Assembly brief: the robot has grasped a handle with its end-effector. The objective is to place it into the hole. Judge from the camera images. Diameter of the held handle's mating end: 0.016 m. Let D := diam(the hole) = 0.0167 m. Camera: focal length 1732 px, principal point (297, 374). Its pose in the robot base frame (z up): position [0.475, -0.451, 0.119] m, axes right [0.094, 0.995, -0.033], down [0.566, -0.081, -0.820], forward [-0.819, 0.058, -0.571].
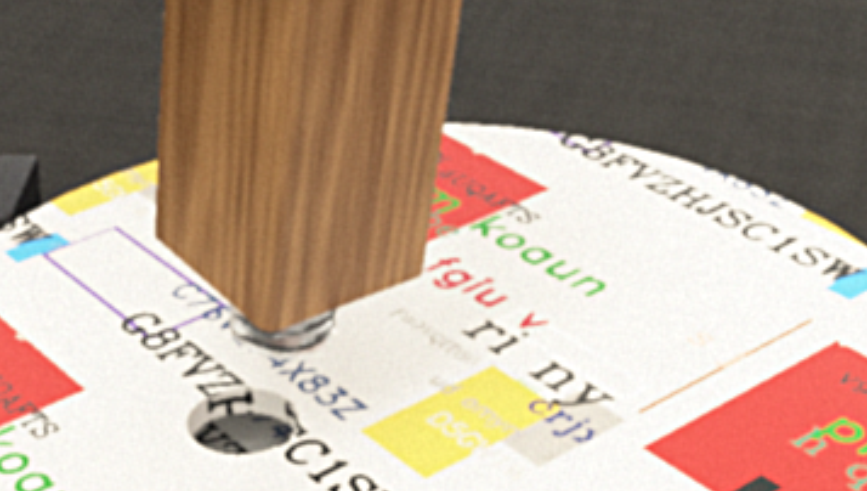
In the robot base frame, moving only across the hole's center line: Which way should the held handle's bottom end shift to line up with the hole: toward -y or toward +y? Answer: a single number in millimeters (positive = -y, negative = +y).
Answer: 7

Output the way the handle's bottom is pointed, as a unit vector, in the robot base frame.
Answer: [-0.06, -0.11, -0.99]

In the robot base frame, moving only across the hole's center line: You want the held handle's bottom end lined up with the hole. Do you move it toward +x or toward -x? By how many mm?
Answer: +x, 5 mm

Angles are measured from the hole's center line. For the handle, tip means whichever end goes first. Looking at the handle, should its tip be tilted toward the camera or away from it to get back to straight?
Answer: toward

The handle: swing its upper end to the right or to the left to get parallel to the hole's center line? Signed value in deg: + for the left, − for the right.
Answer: 6

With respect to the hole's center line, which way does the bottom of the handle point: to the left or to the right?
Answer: left

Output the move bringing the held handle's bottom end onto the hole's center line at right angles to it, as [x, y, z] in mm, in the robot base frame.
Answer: [4.9, -6.6, 0.0]

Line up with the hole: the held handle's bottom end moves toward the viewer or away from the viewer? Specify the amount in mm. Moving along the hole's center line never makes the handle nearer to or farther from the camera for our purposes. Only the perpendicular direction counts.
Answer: toward, 5 mm

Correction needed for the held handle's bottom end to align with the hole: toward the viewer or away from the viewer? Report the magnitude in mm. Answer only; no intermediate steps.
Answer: toward, 5 mm

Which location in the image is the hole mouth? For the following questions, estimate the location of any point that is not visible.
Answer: (242, 420)

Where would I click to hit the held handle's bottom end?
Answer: (280, 329)

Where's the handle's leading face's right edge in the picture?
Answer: (330, 330)

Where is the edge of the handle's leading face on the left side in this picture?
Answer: (231, 327)

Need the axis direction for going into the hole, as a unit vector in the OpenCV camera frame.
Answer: [0.03, 0.82, 0.57]

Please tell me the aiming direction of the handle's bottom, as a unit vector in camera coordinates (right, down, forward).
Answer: [-0.08, 0.79, 0.61]

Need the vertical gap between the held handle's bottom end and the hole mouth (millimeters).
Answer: 12 mm

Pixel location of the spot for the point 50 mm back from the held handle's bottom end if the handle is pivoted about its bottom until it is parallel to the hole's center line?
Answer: (265, 5)

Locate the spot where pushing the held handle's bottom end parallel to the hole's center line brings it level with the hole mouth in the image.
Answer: (284, 397)
